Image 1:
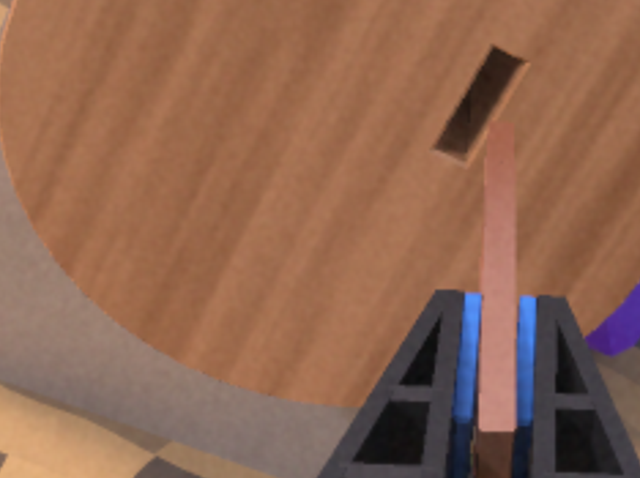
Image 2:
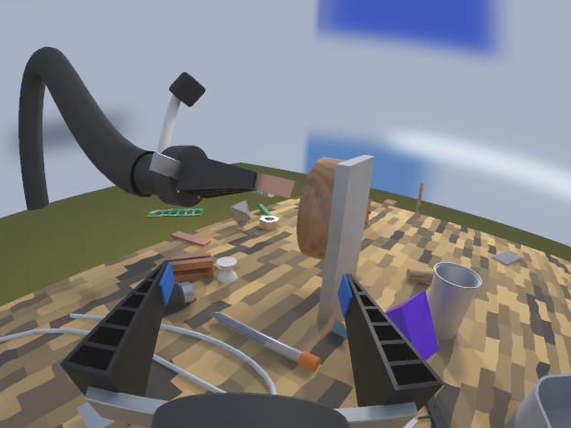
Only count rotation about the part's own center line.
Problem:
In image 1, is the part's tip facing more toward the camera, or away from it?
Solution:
away
